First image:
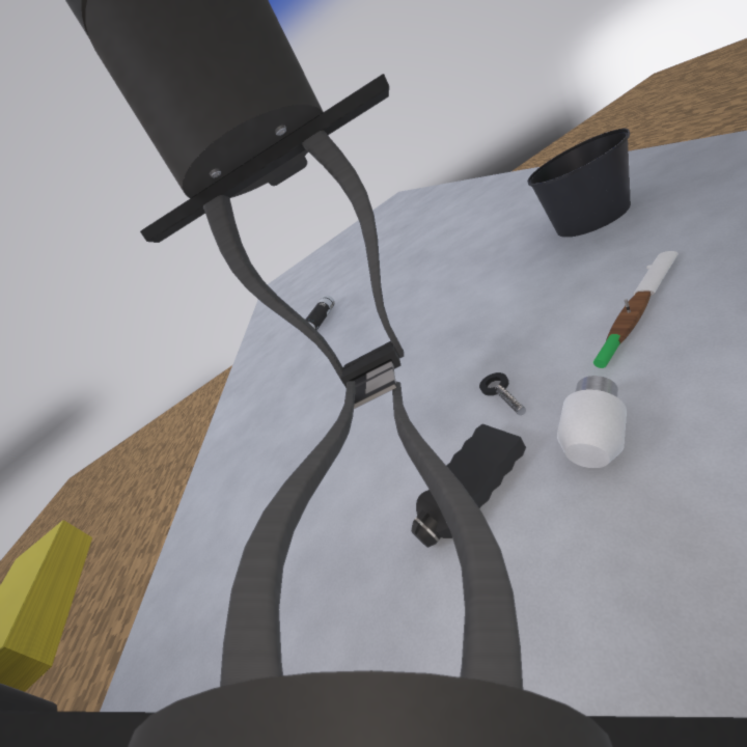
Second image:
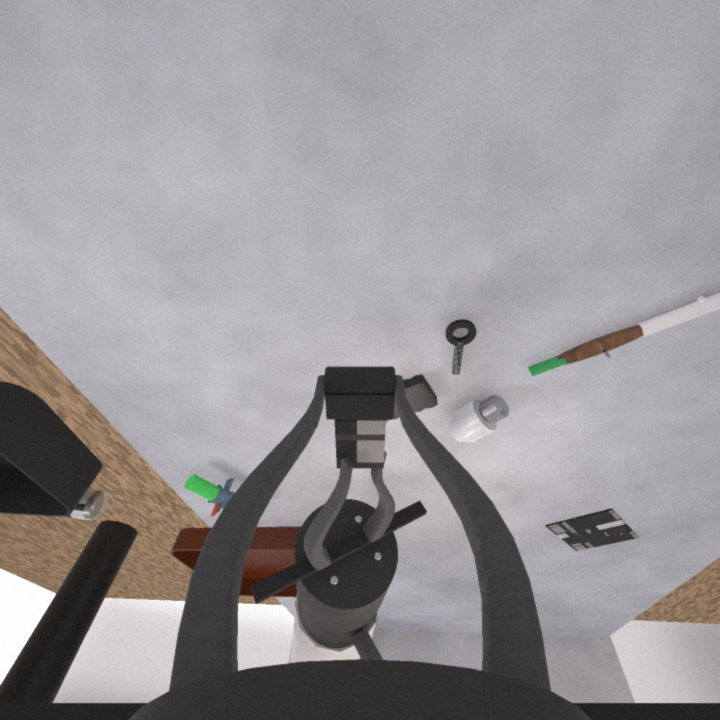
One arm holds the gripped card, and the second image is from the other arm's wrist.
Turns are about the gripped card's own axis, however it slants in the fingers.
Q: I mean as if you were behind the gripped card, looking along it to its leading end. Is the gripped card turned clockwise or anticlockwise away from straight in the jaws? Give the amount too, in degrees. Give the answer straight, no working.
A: 29 degrees anticlockwise

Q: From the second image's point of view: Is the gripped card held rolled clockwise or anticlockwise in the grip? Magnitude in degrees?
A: 29 degrees clockwise

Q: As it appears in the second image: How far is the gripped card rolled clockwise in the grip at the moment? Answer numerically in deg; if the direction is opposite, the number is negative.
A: 29

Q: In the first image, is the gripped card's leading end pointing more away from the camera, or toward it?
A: Away

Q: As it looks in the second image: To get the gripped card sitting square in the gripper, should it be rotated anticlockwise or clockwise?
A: Anticlockwise
